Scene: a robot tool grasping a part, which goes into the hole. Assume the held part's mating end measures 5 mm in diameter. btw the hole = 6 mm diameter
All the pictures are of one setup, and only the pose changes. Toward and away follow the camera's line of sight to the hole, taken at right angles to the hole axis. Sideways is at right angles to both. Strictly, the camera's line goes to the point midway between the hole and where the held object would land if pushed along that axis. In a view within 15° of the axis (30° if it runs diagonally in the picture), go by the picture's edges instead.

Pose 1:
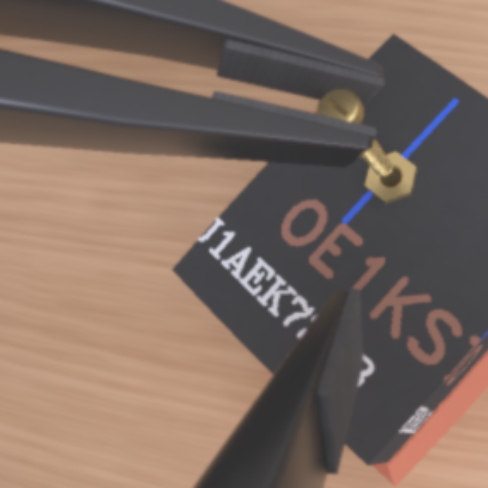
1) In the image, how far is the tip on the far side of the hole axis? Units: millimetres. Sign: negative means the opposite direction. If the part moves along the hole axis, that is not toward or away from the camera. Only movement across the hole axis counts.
-1.0
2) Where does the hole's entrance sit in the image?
(390, 176)
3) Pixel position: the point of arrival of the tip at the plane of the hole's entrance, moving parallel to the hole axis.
(389, 180)

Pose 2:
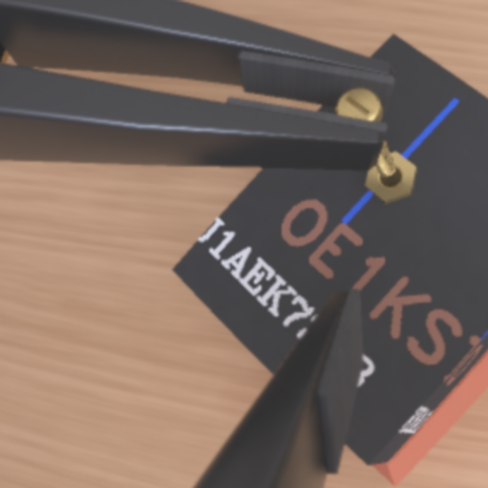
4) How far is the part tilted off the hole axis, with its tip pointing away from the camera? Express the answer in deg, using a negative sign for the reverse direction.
0
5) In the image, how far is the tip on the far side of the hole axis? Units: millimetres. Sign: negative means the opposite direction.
0.0
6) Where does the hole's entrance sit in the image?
(390, 176)
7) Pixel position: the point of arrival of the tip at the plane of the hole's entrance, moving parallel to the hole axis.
(390, 176)
